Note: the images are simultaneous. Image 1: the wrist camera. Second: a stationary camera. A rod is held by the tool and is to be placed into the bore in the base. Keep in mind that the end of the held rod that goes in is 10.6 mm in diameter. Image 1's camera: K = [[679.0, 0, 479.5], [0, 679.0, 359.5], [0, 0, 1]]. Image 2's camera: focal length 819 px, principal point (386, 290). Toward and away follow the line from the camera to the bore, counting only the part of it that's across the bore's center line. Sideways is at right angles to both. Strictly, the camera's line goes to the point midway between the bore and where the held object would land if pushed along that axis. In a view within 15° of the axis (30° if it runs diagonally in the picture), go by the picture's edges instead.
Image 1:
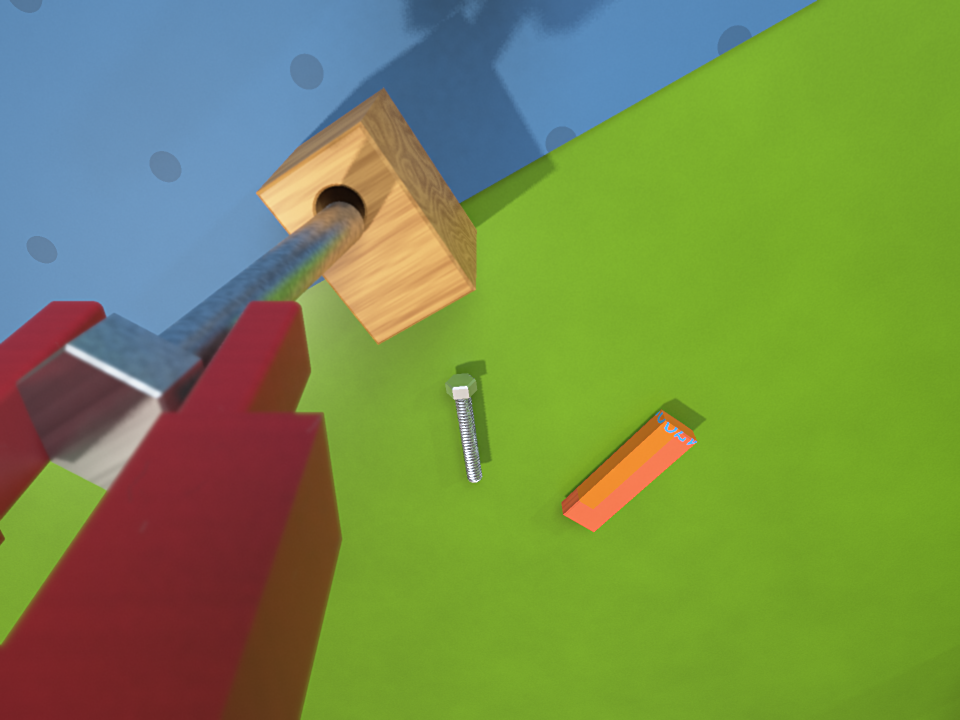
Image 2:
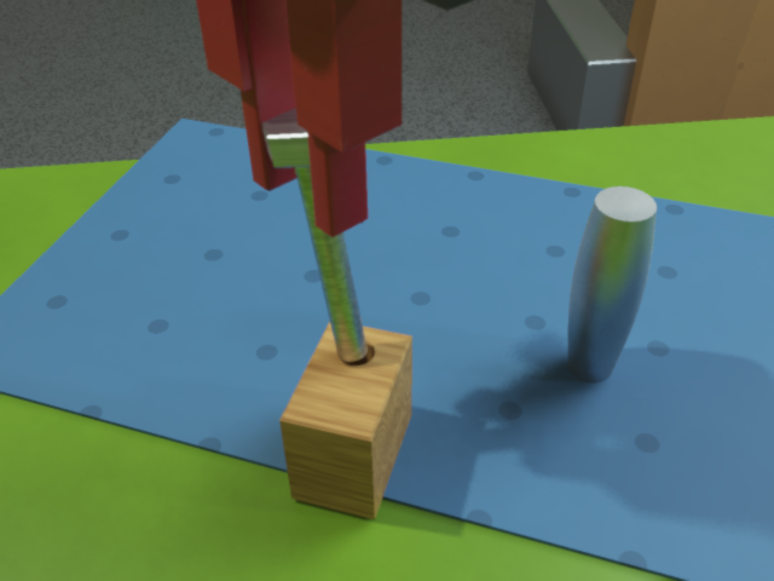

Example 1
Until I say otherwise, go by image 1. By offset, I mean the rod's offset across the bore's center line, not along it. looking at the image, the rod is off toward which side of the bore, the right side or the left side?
the right side

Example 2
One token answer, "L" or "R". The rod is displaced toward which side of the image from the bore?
R

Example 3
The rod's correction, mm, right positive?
-2.0 mm

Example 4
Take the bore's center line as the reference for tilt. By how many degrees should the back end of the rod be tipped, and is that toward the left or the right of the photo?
11°, toward the right.

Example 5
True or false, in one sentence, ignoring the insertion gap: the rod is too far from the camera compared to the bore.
True, it is too far from the camera.

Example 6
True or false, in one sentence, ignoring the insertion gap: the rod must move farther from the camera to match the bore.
False, it must not move farther from the camera.
